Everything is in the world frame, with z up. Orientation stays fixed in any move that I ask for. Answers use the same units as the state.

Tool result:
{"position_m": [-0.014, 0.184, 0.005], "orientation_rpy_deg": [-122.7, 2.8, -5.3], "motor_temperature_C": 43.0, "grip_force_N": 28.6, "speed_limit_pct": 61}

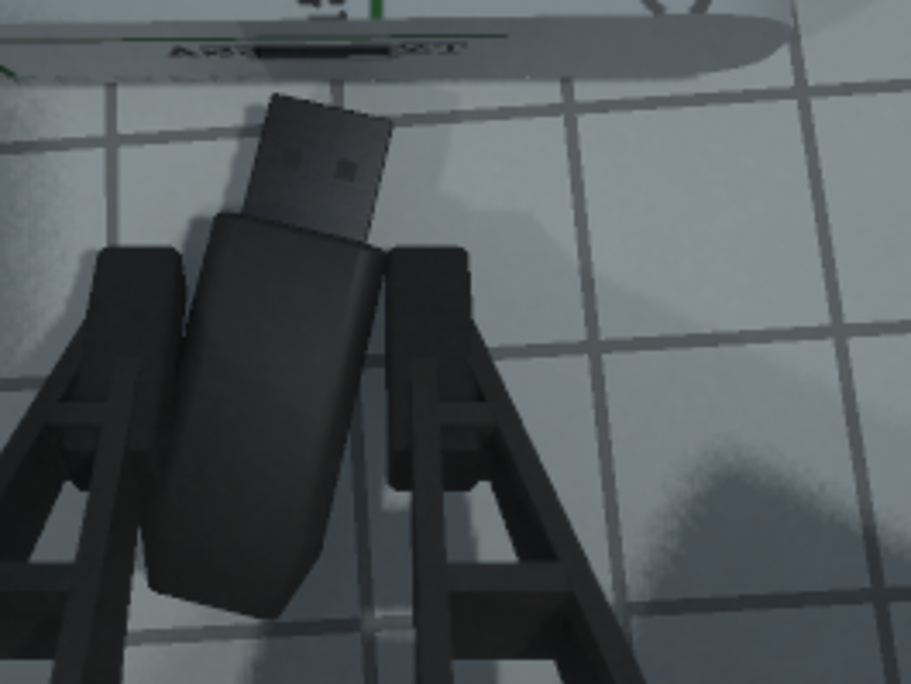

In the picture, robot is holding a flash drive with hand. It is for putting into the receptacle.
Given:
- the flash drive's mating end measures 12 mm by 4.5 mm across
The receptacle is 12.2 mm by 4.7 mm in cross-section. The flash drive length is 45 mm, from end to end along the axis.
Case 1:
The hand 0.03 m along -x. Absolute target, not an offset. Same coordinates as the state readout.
[-0.044, 0.184, 0.005]
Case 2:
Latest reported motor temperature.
43.0 C
